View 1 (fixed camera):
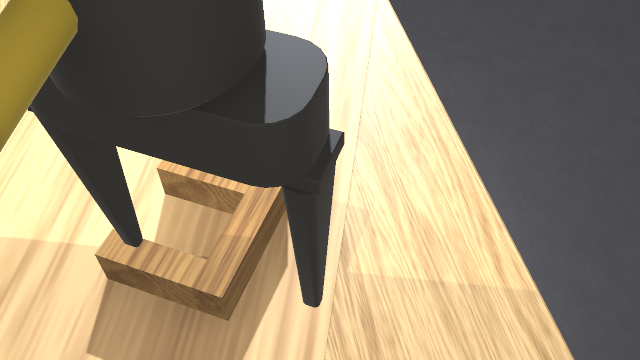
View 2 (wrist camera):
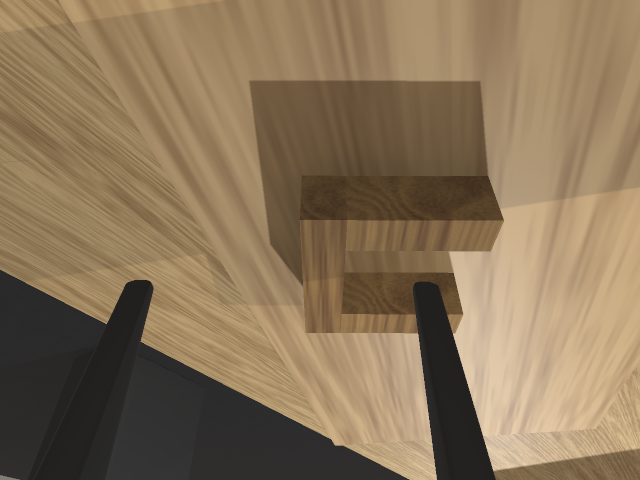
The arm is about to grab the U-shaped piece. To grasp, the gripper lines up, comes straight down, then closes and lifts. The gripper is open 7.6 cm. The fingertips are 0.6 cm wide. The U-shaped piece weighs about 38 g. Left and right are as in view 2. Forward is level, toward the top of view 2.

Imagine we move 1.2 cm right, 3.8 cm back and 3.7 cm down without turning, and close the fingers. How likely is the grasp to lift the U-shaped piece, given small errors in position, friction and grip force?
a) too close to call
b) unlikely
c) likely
c

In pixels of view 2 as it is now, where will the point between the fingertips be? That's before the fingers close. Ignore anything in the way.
(323, 266)

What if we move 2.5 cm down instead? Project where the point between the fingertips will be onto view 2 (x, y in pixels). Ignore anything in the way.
(287, 222)

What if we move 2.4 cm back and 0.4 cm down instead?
(287, 317)

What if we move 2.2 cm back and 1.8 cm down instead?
(289, 280)
